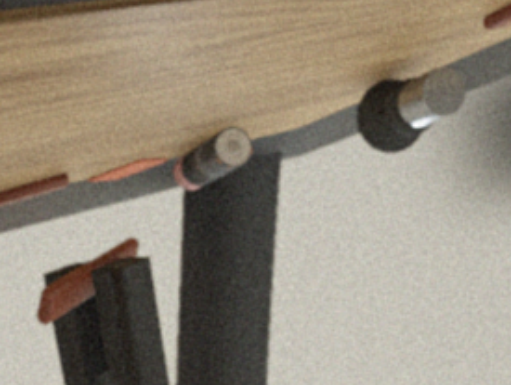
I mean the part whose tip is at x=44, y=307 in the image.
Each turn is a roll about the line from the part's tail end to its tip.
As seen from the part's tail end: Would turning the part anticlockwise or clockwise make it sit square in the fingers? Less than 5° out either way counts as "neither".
Clockwise
